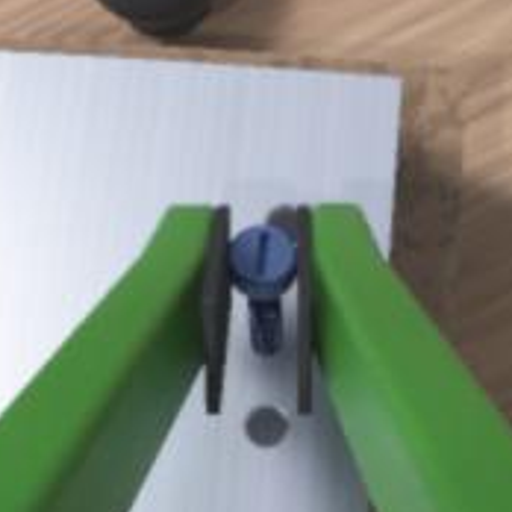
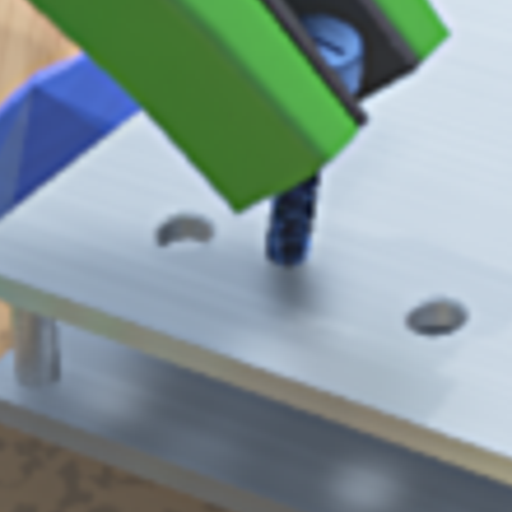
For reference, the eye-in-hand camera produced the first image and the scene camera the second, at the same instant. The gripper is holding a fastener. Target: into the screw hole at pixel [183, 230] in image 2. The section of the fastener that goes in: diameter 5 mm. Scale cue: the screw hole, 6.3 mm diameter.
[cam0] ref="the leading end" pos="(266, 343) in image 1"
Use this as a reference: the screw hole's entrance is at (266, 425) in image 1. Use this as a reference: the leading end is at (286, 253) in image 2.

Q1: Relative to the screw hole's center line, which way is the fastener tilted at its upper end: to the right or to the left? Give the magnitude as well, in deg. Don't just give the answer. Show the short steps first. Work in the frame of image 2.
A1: Leading end at (286, 253)
20 mm back along its center line: (308, 106)
If it were straight, that would be at (277, 93)
The difference has a component of 30.2 px to the right
At about 9.69 px/mm, that's 30.2 / 9.69 = 3.1 mm
Its upper end leans asin(3.1 / 20) = 9° that way, so its leading end points to the left
Final answer: right, 9°

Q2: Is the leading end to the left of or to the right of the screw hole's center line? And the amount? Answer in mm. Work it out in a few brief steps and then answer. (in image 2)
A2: Leading end at (286, 253), screw hole at (183, 230)
Gap along the axis ≈ 0.6 mm
Pushed straight in, it lands at (286, 257)
Its miss has a component of 101.3 px to the right
Scale that way ≈ 9.38 px/mm
Offset = 101.3 / 9.38 = 10.8 mm
Final answer: right, 10.8 mm

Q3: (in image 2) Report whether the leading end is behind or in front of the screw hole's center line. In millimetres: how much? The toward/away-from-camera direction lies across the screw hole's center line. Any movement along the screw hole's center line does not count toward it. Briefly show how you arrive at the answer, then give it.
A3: Leading end at (286, 253), screw hole at (183, 230)
Gap along the axis ≈ 0.6 mm
Pushed straight in, it lands at (286, 257)
Its miss has a component of 35.0 px toward the viewer
Scale that way ≈ 5.22 px/mm
Offset = 35.0 / 5.22 = 6.7 mm
Final answer: in front, 6.7 mm

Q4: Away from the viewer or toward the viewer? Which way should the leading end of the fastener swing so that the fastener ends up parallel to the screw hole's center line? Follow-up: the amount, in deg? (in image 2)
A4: toward, 7°
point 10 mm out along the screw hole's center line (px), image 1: (264, 413)
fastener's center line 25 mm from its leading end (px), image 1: (262, 266)
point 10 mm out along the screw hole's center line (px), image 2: (177, 152)
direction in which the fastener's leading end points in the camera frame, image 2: [-0.15, 0.81, 0.56]
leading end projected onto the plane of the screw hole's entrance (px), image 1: (266, 343)

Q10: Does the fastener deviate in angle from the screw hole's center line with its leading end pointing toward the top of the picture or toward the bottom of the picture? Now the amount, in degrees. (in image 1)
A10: down, 11°
